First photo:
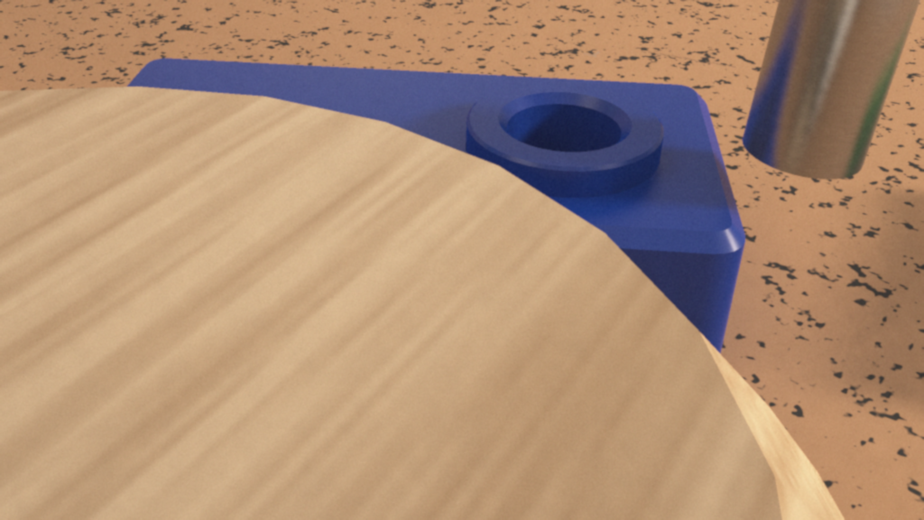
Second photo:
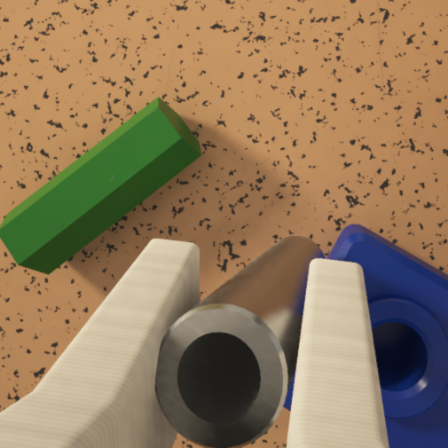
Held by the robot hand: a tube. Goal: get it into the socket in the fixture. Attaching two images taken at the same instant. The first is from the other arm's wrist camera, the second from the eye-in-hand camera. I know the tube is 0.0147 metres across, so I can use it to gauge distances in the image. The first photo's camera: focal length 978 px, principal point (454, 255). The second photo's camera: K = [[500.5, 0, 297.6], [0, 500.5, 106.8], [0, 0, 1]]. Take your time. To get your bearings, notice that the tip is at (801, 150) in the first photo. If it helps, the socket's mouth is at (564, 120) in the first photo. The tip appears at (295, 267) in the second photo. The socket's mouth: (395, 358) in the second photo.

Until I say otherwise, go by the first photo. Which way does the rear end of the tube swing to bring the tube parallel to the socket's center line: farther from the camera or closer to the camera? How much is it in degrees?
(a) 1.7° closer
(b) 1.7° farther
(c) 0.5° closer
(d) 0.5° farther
a
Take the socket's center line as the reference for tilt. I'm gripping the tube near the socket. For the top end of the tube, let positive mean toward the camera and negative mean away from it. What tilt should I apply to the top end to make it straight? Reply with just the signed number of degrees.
1.7
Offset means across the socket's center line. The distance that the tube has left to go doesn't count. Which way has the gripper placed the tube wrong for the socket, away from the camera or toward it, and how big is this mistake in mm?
Toward the camera, 0.9 mm.
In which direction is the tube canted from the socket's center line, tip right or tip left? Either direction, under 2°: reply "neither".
Left
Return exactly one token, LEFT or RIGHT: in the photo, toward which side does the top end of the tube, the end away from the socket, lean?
RIGHT
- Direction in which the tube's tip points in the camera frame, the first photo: [-0.08, 0.83, 0.55]
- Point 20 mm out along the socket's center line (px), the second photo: (408, 397)
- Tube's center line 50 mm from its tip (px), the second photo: (249, 333)
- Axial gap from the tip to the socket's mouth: 0.6 mm
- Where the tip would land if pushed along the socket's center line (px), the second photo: (295, 267)
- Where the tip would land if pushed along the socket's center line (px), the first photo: (800, 154)
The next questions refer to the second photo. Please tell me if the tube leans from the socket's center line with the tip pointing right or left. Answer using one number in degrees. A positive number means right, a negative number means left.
3.4
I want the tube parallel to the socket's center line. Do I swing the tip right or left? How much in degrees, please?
Left, 3.4°
